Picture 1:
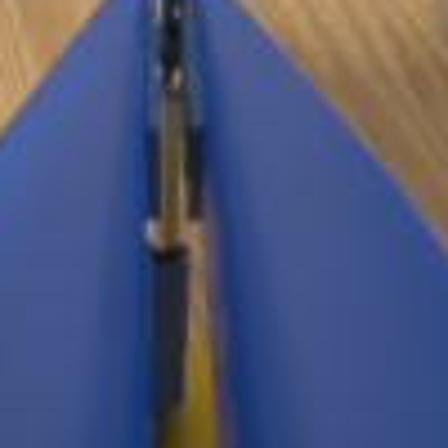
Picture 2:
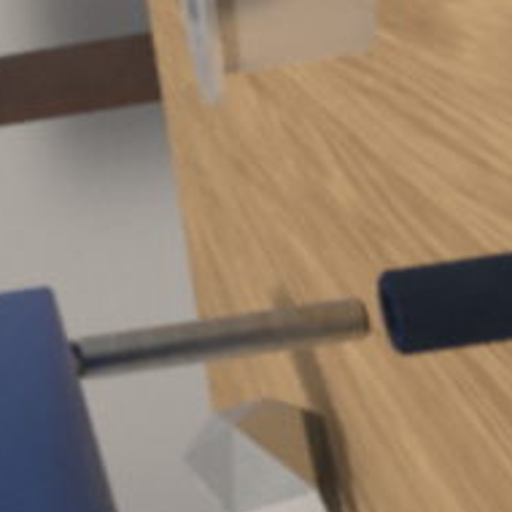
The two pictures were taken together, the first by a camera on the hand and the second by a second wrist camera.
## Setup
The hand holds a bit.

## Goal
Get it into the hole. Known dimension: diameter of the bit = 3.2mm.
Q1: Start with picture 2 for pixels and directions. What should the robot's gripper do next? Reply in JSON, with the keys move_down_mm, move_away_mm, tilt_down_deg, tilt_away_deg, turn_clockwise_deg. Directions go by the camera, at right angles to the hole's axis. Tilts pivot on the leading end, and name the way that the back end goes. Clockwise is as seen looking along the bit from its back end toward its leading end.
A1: {"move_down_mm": 0.0, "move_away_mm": 0.0, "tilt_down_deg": 0, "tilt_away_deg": 0, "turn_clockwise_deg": 0}
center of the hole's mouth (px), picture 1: (164, 252)
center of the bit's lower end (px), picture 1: (164, 241)
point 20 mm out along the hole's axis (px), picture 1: (167, 120)
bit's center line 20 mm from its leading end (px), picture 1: (167, 107)
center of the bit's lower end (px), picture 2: (365, 317)
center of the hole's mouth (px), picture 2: (388, 313)
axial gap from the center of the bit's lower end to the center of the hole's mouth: 2 mm
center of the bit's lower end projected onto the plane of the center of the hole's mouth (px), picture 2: (388, 313)
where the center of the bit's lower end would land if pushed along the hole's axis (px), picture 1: (164, 252)
